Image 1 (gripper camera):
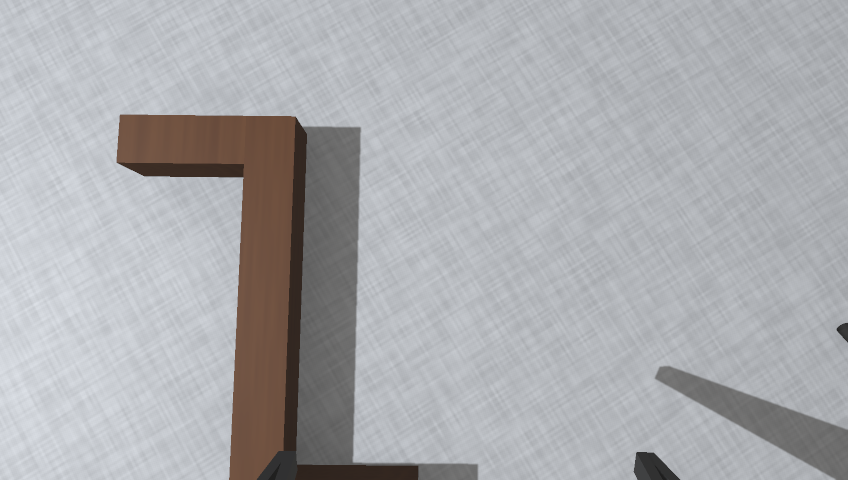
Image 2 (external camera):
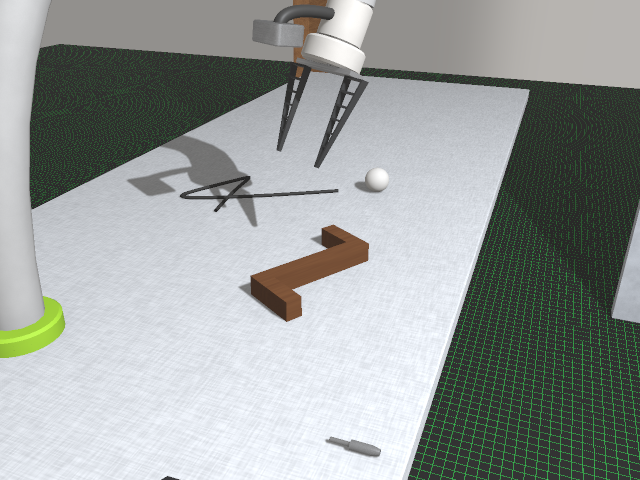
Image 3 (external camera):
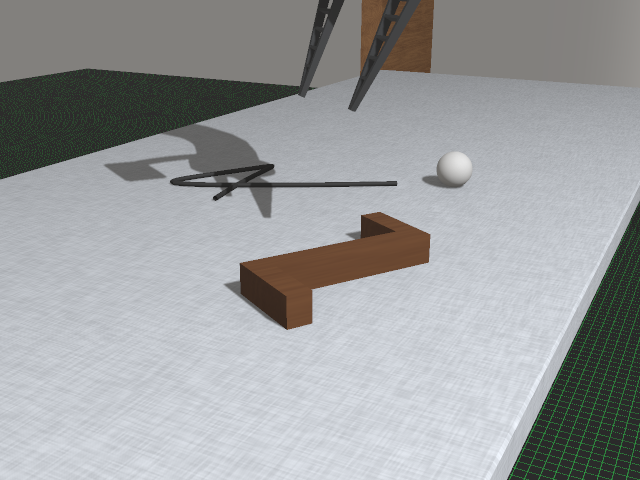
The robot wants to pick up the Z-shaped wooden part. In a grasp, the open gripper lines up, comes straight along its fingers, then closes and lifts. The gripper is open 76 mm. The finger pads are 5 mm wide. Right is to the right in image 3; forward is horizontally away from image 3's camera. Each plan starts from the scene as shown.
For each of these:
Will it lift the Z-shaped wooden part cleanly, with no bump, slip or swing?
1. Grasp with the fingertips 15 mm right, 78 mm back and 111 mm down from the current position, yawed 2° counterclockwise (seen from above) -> Yes
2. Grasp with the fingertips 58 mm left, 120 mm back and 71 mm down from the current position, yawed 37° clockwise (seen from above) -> No
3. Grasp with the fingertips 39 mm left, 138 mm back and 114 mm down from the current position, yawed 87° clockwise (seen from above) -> Yes
